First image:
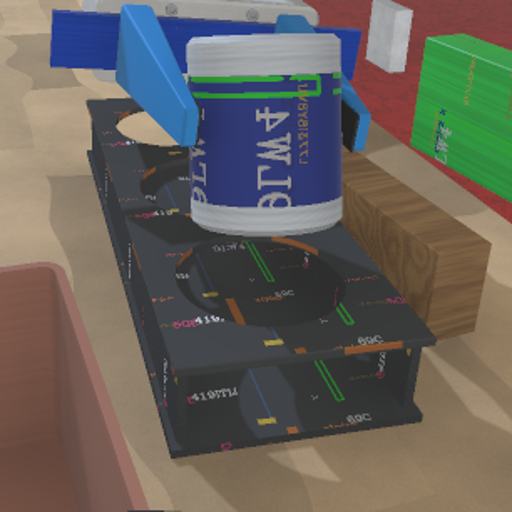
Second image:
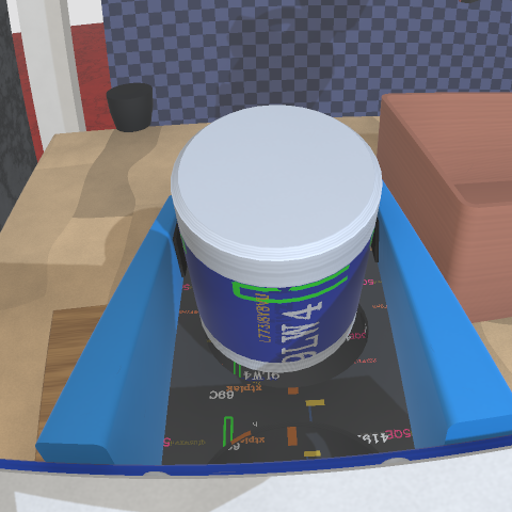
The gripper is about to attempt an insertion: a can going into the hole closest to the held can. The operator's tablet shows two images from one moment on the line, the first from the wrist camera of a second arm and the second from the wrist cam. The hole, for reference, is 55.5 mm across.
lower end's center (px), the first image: (266, 221)
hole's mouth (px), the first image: (260, 276)
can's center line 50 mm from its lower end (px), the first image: (263, 67)
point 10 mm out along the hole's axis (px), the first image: (262, 249)
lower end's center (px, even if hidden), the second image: (277, 303)
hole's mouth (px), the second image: (286, 324)
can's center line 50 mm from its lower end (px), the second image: (276, 197)
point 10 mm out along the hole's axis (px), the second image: (286, 303)
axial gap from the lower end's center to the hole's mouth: 1.63 cm
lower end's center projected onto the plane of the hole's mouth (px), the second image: (278, 339)
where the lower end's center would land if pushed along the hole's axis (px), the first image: (263, 264)
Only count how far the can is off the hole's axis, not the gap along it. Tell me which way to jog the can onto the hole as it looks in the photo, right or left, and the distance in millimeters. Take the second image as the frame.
Right, 2.9 millimeters
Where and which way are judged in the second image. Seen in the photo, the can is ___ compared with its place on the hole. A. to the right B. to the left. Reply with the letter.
B
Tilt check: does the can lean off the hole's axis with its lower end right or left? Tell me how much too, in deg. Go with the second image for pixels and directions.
left, 0.2 degrees
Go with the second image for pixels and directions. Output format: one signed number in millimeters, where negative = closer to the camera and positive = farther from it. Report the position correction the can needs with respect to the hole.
7.1
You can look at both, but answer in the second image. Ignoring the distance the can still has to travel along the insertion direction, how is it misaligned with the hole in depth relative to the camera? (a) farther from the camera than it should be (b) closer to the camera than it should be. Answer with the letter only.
b
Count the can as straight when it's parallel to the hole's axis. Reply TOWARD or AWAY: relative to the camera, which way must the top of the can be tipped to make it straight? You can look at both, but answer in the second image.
AWAY
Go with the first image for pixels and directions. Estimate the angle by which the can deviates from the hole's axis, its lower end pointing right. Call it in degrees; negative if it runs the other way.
+5.5
